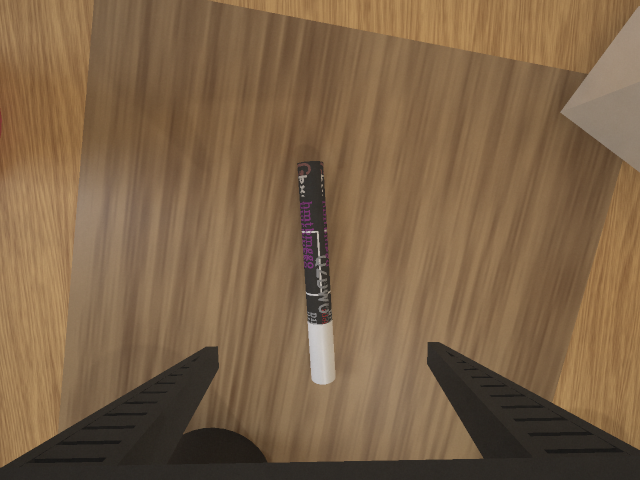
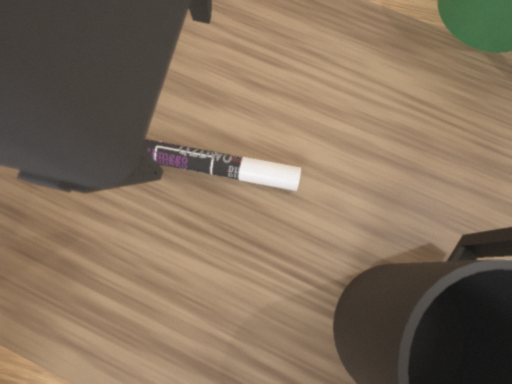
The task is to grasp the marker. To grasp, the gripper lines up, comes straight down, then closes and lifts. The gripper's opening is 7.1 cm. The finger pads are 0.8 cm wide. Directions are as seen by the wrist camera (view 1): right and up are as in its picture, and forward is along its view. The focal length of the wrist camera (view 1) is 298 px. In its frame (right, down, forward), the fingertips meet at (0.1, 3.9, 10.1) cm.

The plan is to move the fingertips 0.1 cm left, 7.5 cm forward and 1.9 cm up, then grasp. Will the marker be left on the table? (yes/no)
yes

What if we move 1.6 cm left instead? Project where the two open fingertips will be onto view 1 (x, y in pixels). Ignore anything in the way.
(170, 357) and (378, 353)
